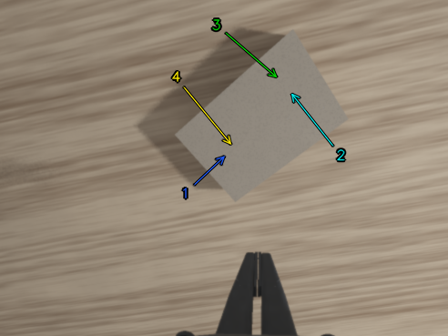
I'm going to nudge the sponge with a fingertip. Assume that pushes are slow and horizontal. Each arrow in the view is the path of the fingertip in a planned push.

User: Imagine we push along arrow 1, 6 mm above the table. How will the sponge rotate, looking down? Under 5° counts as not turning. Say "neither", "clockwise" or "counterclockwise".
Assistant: neither
